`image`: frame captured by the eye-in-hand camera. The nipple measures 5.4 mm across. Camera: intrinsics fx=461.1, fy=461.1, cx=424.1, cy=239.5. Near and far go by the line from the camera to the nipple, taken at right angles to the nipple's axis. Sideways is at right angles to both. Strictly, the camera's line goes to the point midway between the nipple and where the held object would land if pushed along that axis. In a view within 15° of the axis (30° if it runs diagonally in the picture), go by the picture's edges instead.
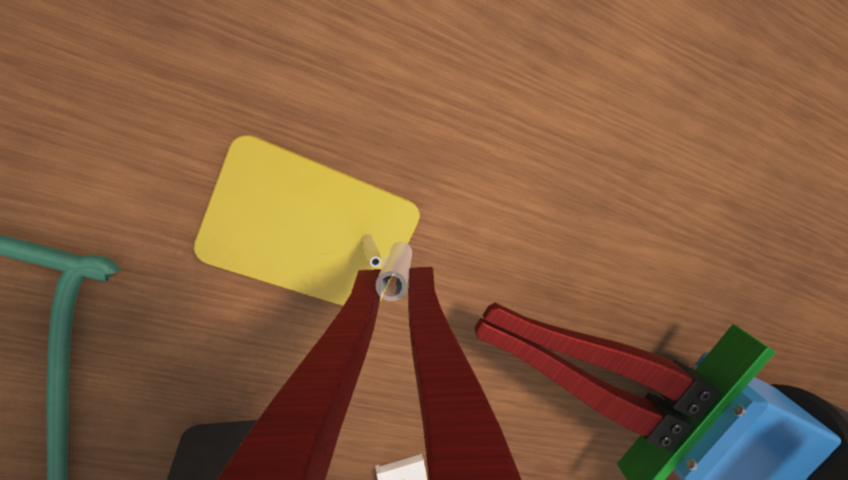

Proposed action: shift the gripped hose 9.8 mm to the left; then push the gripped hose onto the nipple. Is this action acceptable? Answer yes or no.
No. Tilt the gripped hose's back end 9.3° to the right and 14.5° further from the camera, pivoting on its leading end. Then make that move, and guide it straight on.
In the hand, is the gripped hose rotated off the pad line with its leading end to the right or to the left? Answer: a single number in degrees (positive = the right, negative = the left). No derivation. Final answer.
+0.5
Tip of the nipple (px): (375, 261)
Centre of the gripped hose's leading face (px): (400, 252)
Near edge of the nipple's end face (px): (373, 257)
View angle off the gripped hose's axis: 11.9°
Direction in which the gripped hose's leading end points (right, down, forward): [0.00, -0.17, 0.98]
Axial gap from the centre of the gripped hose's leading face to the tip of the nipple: 1.9 mm
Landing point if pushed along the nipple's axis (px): (399, 250)
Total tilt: 17.2°
